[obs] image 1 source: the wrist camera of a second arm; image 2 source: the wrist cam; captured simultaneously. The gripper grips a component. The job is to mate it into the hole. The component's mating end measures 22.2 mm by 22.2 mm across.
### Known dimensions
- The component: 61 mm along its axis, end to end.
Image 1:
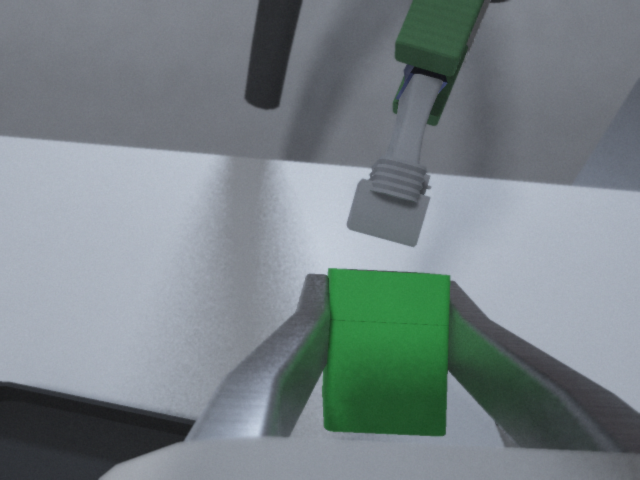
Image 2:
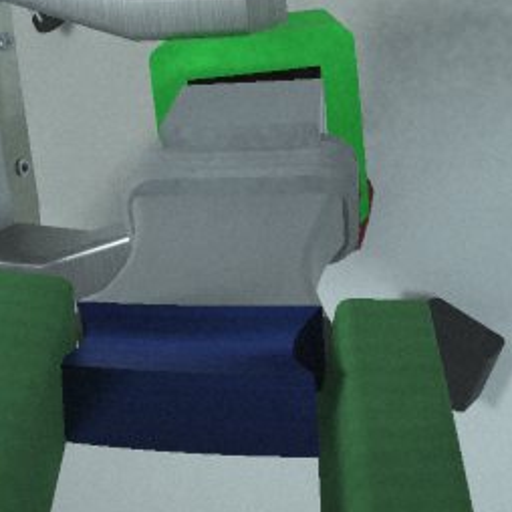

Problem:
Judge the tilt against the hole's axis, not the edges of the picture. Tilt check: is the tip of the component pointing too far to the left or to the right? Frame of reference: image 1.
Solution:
left
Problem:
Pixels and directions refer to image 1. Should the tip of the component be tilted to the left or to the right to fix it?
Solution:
The tip should be tilted to the right.
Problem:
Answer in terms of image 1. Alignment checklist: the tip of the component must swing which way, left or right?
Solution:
right
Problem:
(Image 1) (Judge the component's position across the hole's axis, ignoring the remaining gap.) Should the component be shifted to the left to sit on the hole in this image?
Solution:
No
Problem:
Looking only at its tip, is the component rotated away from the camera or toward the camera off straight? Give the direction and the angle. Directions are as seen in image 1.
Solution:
Away from the camera, 6°
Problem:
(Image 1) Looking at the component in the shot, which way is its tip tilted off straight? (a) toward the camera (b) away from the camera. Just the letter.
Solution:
b
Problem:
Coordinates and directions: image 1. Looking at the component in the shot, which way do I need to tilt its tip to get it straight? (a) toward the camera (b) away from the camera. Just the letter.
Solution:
a
